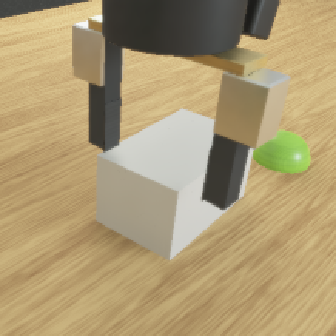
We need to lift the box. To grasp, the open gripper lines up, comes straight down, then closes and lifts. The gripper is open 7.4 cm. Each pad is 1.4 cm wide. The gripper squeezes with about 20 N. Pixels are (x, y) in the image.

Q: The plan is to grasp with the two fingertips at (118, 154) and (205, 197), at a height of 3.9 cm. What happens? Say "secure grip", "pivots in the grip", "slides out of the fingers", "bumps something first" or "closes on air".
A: secure grip
